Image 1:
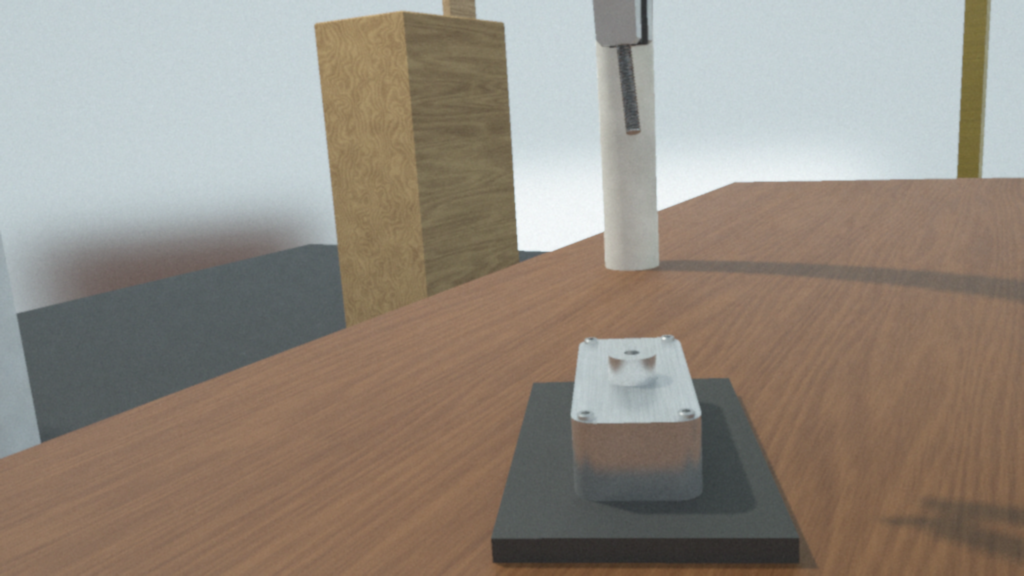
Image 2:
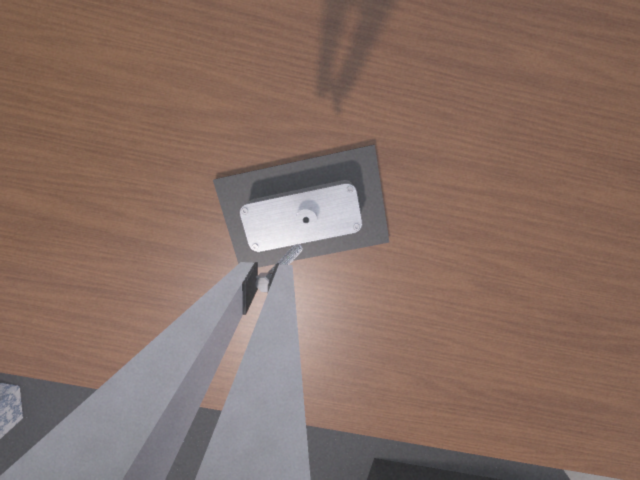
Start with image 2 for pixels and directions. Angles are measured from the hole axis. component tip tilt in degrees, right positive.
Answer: 19

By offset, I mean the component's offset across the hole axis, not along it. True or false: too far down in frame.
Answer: False

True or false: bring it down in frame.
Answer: True

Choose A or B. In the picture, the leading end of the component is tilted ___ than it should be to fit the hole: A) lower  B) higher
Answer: B
